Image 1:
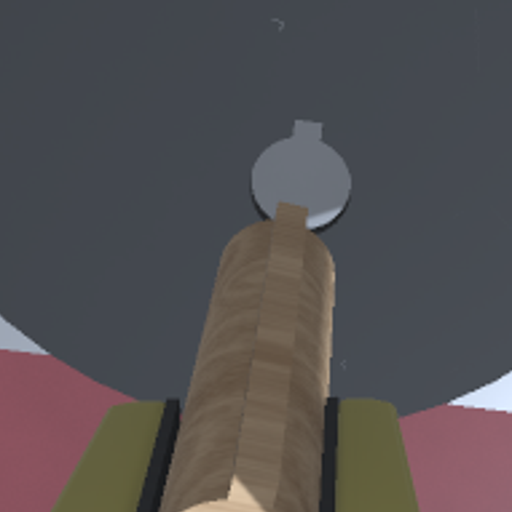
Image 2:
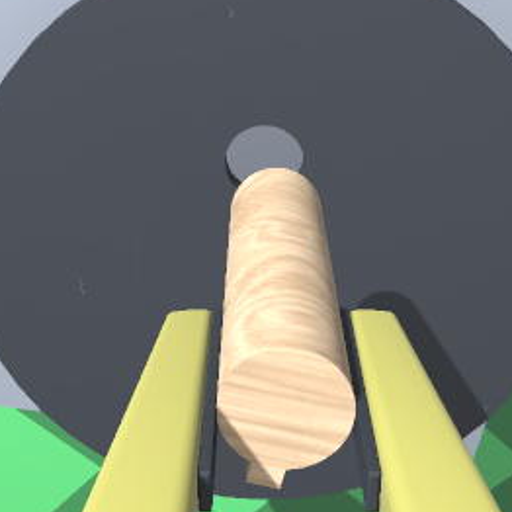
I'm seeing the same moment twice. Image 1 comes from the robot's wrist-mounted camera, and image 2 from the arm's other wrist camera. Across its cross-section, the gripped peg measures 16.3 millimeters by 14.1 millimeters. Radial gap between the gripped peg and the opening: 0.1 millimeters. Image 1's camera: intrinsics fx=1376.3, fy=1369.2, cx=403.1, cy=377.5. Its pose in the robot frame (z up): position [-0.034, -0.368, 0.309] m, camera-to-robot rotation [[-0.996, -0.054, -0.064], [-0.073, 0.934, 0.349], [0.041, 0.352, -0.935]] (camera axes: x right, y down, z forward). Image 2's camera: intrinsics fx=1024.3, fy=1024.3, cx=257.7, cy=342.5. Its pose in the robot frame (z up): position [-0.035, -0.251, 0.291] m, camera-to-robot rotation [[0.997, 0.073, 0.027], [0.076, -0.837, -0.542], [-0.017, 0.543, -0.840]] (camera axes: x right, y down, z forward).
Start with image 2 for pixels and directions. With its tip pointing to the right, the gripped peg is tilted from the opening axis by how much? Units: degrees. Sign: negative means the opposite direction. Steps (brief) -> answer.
Tip at x=276, y=211
50 mm back along its center line: x=283, y=356
If it were straight, that would be at x=275, y=401
The difference has a component of 7.0 px to the right
At about 8.84 px/mm, that's 7.0 / 8.84 = 0.8 mm
Its tail end leans asin(0.8 / 50) = 1° that way, so its tip points to the left
Answer: -1
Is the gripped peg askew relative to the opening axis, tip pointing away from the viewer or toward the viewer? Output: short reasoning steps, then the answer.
Tip at x=276, y=211
50 mm back along its center line: x=283, y=356
If it were straight, that would be at x=275, y=401
The difference has a component of 43.9 px toward the viewer
At about 7.25 px/mm, that's 43.9 / 7.25 = 6.1 mm
Its tail end leans asin(6.1 / 50) = 7° that way, so its tip points away from the viewer
Answer: away
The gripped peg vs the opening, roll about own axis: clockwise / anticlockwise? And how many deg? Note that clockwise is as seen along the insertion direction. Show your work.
Across its tip, its midline runs from x=232, y=201 to x=319, y=222
Matched to the opening, that would run from x=231, y=205 to x=320, y=218
So it's rolled about 6° clockwise
Answer: clockwise, 6°
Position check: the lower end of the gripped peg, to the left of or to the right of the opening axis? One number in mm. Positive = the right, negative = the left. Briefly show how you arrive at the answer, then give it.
Tip at x=276, y=211, opening at x=264, y=163
Gap along the axis ≈ 29.0 mm
Pushed straight in, it lands at x=276, y=141
Its miss has a component of 11.7 px to the right
Scale that way ≈ 5.54 px/mm
Offset = 11.7 / 5.54 = 2.1 mm
Answer: +2.1
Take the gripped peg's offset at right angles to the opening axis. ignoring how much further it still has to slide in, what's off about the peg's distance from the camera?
it's too close
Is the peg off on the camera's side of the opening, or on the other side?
the camera's side
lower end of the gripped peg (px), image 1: x=277, y=273
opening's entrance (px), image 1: x=300, y=187
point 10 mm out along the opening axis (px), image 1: x=298, y=203
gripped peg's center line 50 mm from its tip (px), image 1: x=245, y=491
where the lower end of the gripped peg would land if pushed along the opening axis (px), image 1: x=286, y=216
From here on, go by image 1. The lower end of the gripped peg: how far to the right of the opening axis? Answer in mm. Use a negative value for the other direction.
-2.1
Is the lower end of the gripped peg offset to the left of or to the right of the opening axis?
left
